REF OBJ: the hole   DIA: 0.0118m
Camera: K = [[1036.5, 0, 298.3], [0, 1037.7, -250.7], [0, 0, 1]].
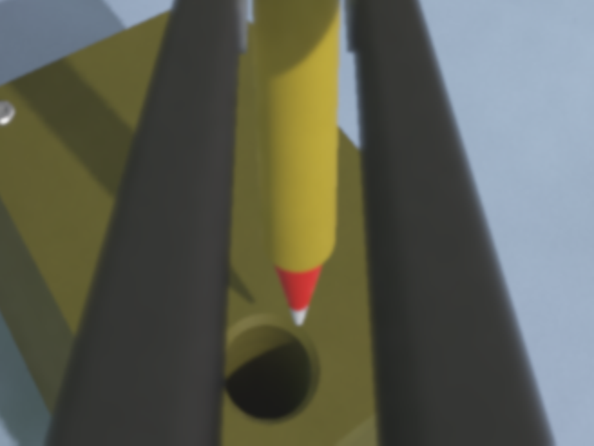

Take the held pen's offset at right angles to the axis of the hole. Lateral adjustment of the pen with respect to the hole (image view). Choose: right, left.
Left

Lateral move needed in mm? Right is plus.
-2.9 mm

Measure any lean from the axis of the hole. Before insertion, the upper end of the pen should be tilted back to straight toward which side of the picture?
Right

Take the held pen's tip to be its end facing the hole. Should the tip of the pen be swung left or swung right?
It should be swung left.

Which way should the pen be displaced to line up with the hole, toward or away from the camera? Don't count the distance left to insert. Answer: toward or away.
toward

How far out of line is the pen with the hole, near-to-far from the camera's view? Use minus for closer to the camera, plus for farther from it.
+3.0 mm

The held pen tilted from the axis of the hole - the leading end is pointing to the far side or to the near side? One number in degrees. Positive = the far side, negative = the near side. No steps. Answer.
-1

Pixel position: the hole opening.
(267, 366)

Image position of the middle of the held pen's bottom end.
(298, 321)

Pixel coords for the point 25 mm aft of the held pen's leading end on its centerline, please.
(297, 196)

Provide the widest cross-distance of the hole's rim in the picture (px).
96 px

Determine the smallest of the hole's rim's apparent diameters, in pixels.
90 px

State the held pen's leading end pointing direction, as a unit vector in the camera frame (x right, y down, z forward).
[0.00, 0.86, 0.51]

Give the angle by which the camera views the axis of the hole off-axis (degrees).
27 deg

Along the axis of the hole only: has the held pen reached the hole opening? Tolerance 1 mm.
No

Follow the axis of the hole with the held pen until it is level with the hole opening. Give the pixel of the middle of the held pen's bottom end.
(293, 348)
